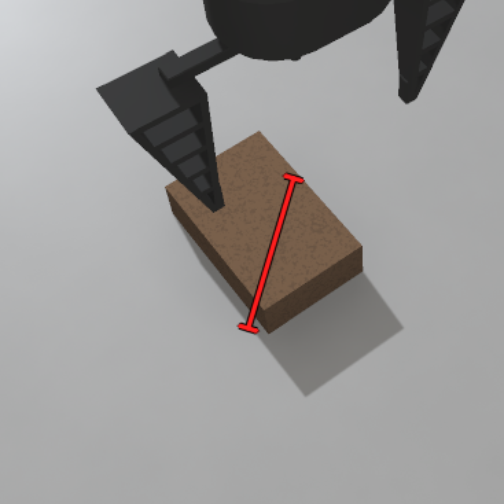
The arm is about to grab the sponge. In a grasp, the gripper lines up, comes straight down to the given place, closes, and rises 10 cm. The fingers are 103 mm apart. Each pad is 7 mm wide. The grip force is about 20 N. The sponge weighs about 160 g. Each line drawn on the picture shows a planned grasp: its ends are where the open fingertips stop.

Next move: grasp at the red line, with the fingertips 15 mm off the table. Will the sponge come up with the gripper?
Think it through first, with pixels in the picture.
Open fingertips: (248, 328) and (293, 178)
Way in: a finger hits the sponge at (287, 162).
Answer: No.
